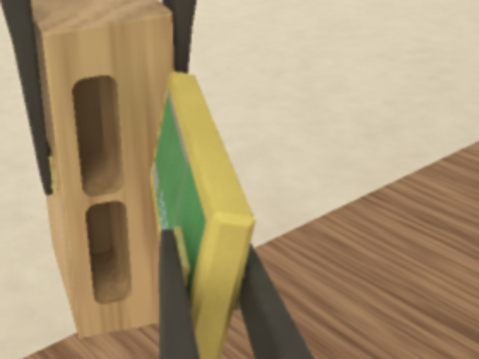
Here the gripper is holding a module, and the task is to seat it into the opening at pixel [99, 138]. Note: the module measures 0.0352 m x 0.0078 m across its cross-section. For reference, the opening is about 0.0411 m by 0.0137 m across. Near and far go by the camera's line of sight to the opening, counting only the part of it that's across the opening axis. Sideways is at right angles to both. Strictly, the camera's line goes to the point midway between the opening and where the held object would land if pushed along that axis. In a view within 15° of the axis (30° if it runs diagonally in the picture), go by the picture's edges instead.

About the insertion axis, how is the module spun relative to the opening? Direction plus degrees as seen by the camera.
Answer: CW 13.5°
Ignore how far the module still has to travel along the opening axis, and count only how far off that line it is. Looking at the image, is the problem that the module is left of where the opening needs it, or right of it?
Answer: It's right of it.
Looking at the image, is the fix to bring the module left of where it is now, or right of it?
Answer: The fix is to bring it left.
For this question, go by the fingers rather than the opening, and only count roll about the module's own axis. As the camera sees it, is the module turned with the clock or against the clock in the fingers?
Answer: with
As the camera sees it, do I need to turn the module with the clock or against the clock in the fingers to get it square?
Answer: against
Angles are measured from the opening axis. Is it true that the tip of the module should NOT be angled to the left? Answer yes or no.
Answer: no
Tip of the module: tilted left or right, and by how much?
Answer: Right by 8.5°
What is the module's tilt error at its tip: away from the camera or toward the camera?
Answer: The tip is off by 10.3° away from the camera.
